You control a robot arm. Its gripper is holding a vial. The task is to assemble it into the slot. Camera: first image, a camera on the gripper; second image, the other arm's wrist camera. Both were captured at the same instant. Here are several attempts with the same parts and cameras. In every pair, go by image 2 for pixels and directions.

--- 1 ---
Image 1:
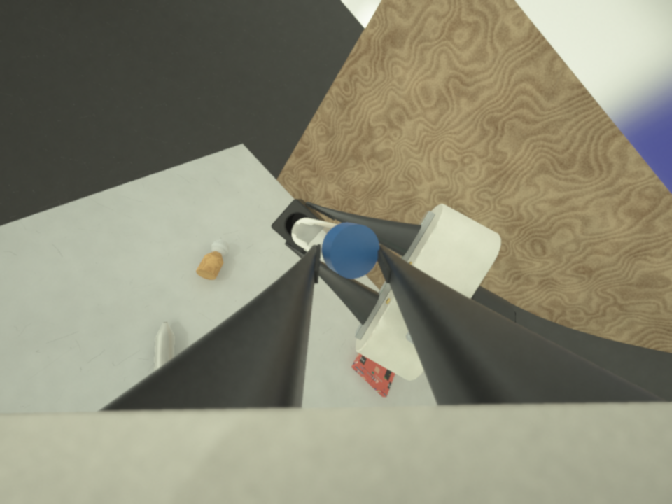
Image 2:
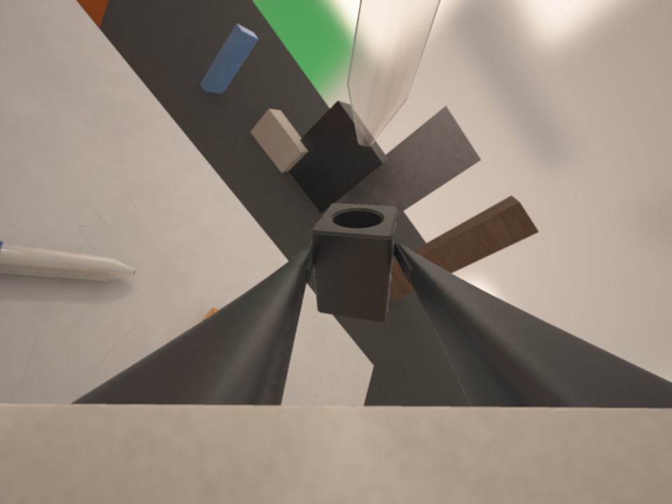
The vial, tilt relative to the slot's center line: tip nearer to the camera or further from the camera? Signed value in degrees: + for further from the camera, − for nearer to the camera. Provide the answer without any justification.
19

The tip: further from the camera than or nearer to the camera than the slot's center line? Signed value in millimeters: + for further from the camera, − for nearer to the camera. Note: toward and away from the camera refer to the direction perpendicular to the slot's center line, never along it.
-3.5
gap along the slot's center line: 29.2 mm

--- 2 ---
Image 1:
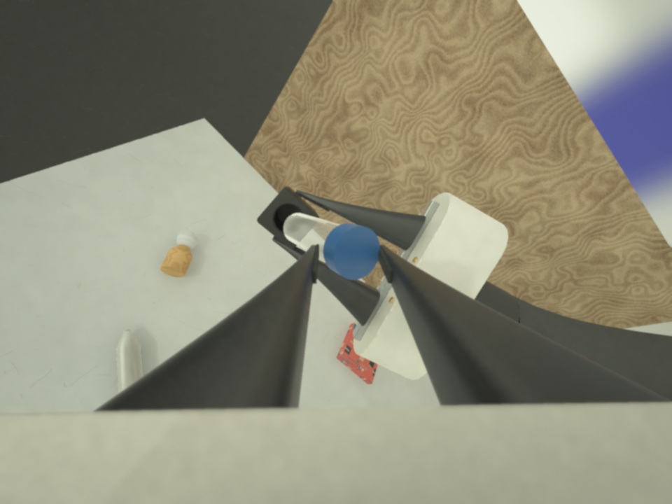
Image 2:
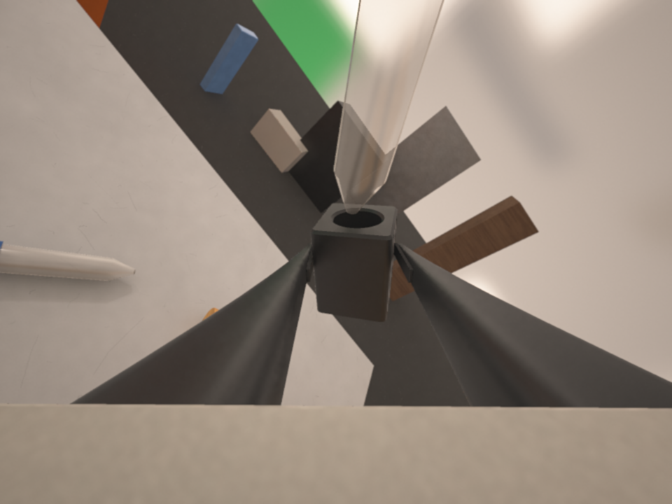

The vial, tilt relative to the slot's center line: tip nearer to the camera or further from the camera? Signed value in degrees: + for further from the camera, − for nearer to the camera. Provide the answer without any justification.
18

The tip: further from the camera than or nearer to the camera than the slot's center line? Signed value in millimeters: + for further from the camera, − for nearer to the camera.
-1.5
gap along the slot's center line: 3.6 mm

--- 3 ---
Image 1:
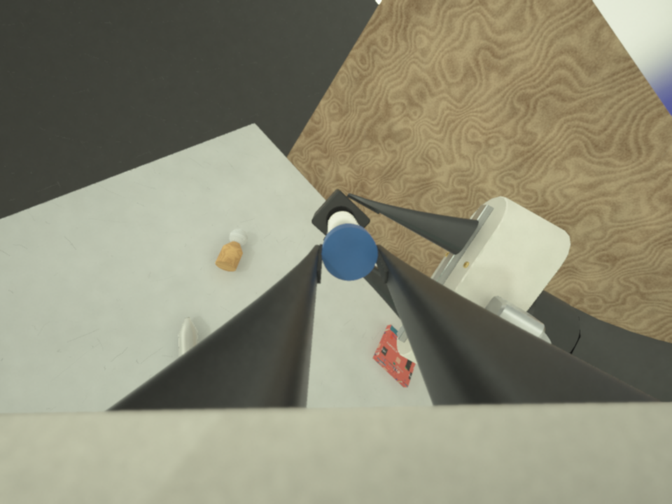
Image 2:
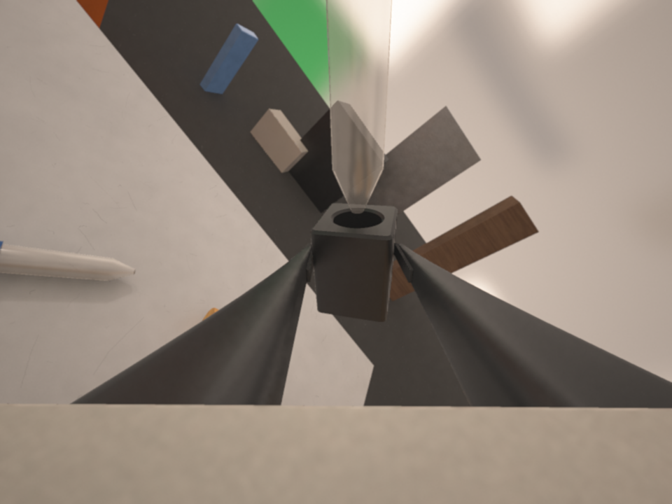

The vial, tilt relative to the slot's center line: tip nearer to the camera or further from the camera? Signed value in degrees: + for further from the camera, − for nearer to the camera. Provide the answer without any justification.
0

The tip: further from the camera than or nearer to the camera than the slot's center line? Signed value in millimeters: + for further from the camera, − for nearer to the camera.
0.0
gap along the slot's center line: 2.6 mm
